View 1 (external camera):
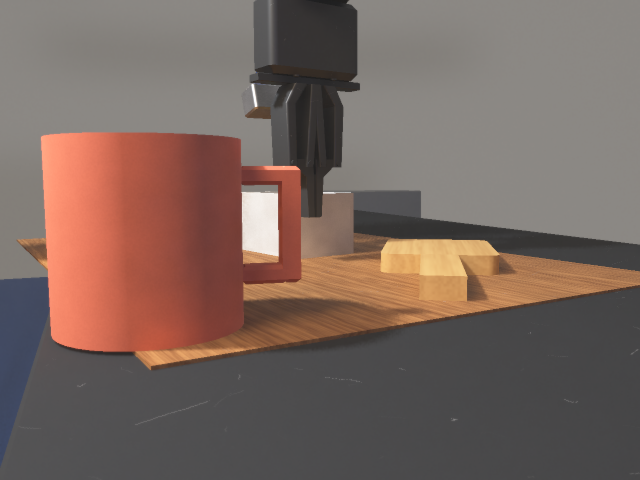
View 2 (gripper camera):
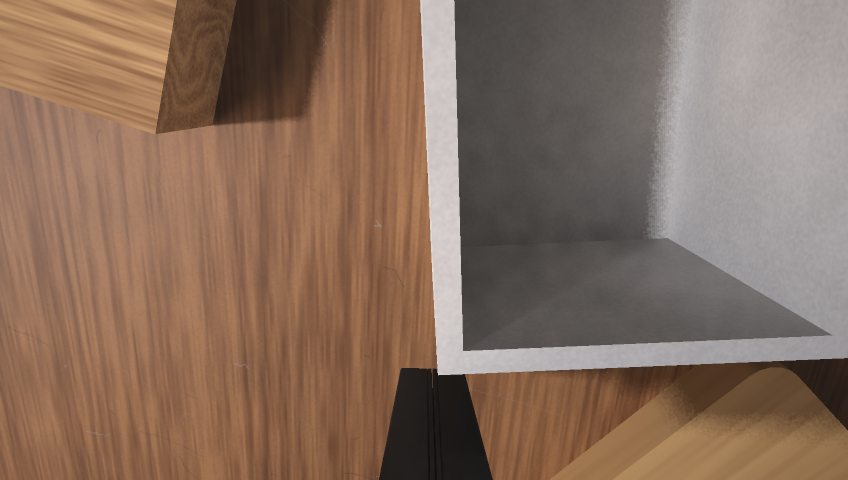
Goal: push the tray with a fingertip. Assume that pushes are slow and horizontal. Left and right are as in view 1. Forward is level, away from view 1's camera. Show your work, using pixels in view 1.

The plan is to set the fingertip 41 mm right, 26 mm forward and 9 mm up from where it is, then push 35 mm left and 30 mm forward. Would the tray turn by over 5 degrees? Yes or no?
Center of mass: (295, 227)
Path: (357, 203) to (315, 202)
The line of the push goes through the center of mass.
That leaves almost no lever to turn it.
Answer: No
